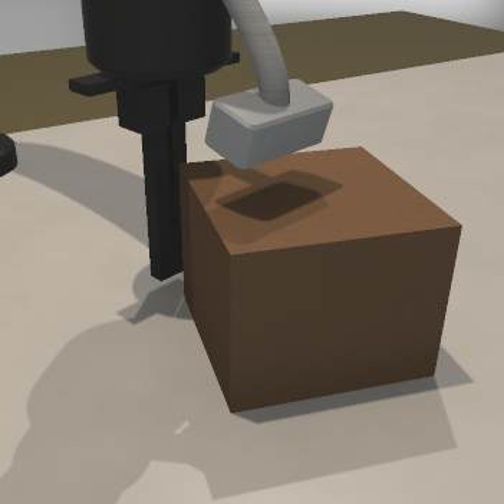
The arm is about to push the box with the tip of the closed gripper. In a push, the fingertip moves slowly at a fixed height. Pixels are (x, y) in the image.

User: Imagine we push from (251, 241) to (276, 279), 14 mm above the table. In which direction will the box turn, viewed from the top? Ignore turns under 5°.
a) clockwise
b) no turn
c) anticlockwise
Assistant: b
